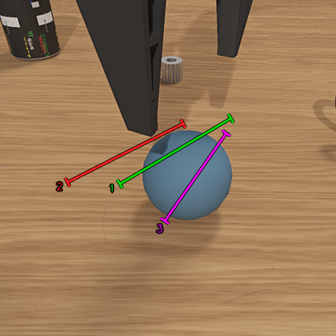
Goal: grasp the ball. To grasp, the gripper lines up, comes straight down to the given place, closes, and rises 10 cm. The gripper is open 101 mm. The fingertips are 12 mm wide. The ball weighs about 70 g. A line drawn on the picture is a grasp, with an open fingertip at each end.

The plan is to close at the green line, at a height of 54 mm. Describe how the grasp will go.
It slips out of the fingers as they lift.
